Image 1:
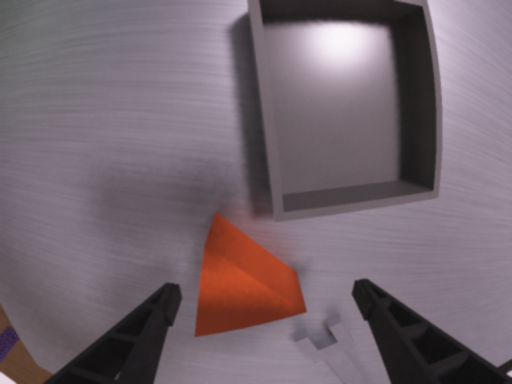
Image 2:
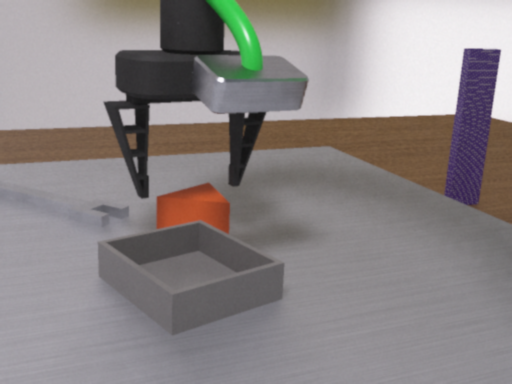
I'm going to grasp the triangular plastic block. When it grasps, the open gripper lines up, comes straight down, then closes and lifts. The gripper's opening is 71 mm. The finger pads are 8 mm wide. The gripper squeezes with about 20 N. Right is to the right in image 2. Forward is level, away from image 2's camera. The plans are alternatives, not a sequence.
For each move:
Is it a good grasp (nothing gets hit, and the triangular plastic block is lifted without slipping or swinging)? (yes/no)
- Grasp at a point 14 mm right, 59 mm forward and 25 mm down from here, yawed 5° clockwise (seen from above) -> no
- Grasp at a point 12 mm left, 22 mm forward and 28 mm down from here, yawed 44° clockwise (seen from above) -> no
